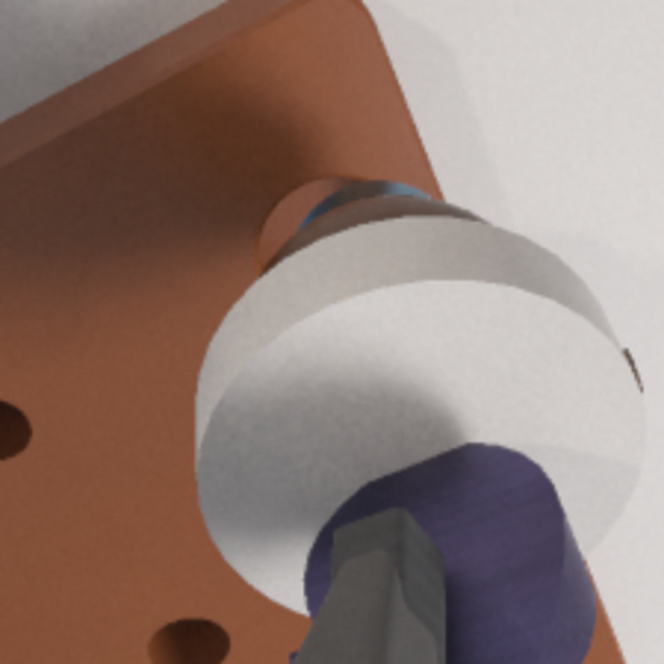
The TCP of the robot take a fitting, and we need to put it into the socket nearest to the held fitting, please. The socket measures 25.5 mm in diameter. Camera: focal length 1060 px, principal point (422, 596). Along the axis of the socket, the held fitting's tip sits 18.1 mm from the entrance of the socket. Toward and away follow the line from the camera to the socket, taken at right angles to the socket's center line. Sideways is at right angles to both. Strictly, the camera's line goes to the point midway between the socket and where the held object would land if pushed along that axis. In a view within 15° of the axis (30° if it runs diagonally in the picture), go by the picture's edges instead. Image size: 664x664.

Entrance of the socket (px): (335, 255)
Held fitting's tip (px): (373, 252)
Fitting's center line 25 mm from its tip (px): (396, 349)
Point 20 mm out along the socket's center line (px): (360, 315)
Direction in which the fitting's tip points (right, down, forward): [-0.15, -0.73, 0.66]
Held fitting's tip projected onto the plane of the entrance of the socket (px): (349, 202)
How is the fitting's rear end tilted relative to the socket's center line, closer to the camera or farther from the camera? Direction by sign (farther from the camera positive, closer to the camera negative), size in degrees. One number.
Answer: 1
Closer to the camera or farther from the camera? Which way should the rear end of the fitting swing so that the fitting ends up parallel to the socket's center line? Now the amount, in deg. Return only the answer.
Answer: 1° closer
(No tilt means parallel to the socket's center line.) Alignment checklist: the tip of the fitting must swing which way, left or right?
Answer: left
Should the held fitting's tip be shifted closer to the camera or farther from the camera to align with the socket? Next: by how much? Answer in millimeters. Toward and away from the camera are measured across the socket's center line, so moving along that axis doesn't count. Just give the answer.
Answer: 7.4 mm farther
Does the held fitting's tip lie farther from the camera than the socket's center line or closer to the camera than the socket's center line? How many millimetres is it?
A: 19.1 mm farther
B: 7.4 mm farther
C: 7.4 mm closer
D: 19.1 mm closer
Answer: C
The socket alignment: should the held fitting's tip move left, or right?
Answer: Left
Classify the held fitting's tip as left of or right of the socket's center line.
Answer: Right
